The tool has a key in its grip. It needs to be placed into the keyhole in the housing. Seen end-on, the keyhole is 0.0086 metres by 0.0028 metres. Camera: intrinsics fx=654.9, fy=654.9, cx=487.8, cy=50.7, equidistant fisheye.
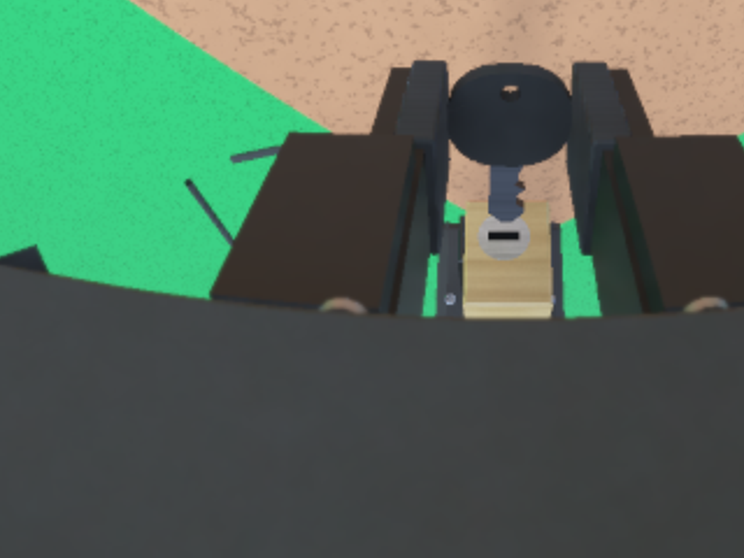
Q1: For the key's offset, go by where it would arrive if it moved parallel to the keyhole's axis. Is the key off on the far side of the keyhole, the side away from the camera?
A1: No
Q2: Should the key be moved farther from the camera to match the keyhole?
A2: Yes
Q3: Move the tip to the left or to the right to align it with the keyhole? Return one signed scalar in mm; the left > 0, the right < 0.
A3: +0.4
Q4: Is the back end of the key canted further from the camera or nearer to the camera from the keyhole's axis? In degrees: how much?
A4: further, 16.0°
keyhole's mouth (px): (504, 236)
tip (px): (506, 218)
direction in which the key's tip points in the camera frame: [0.00, 0.82, 0.58]
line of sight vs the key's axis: 40.1°
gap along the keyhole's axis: 25.7 mm
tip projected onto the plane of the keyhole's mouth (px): (504, 256)
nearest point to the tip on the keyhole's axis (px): (505, 194)
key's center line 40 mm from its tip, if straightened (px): (509, 126)
